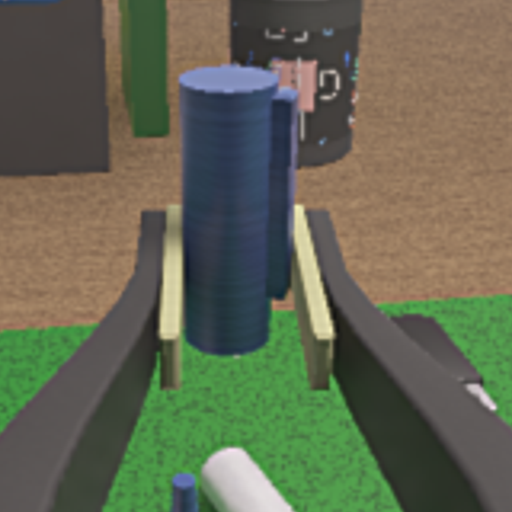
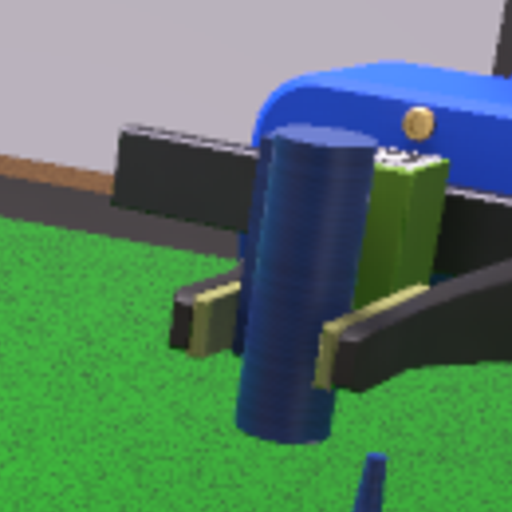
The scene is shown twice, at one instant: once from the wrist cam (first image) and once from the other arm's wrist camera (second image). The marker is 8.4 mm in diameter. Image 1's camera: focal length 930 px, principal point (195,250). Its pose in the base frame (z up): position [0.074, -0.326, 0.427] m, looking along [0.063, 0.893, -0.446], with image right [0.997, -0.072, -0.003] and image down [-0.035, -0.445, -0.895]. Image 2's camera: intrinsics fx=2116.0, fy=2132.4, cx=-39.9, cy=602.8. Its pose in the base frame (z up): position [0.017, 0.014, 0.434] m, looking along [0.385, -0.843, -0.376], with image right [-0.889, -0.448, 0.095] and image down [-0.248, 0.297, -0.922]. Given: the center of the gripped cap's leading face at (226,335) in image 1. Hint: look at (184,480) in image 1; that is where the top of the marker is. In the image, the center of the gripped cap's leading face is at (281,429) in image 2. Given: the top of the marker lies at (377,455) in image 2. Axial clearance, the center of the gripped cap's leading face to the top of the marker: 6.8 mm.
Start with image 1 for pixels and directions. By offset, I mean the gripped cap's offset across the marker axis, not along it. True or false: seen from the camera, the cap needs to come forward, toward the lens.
True

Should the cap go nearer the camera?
Yes

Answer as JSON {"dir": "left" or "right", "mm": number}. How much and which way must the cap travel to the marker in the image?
{"dir": "left", "mm": 5.2}

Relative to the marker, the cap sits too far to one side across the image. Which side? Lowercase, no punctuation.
right

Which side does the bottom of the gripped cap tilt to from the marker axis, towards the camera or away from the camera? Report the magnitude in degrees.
towards, 1 deg

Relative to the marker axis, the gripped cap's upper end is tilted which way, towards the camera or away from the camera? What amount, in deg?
away, 1 deg
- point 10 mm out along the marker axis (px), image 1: (183,409)
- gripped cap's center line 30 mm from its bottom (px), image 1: (228,115)
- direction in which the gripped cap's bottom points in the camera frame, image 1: [0.01, 0.90, 0.43]
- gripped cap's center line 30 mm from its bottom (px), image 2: (320,176)
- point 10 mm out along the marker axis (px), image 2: (390,379)
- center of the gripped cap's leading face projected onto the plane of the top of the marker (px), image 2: (273,483)
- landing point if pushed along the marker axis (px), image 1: (226,377)
